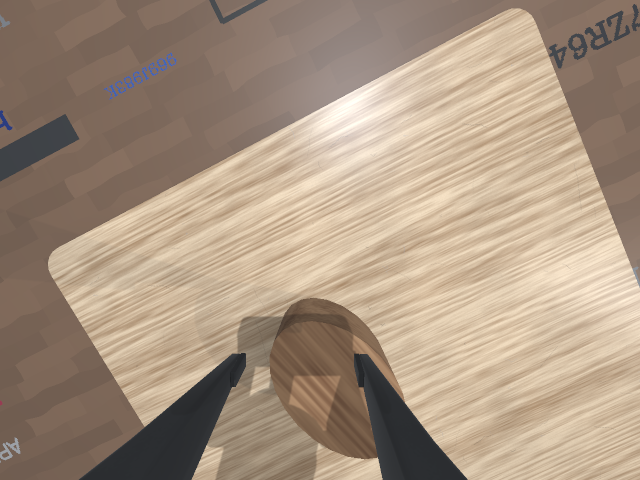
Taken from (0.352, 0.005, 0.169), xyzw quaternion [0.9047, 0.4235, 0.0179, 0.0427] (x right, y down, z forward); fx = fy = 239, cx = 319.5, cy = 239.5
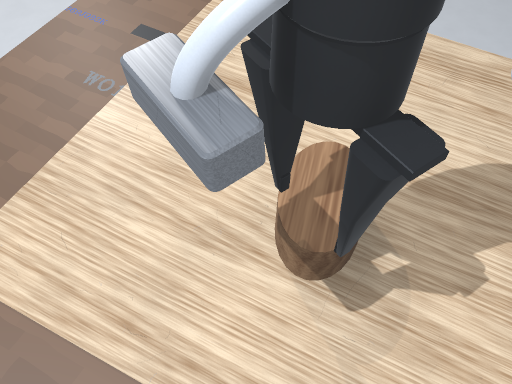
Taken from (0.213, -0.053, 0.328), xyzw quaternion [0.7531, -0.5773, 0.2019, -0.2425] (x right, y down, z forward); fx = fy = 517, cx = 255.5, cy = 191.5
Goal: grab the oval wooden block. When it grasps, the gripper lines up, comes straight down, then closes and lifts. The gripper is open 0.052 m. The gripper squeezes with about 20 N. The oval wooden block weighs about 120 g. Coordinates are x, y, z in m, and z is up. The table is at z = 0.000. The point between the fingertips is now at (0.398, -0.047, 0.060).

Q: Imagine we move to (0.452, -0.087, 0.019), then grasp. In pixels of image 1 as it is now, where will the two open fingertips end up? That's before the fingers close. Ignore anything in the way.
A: (272, 417) and (349, 418)

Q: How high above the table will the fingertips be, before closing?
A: 0.019 m

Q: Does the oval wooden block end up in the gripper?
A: No.
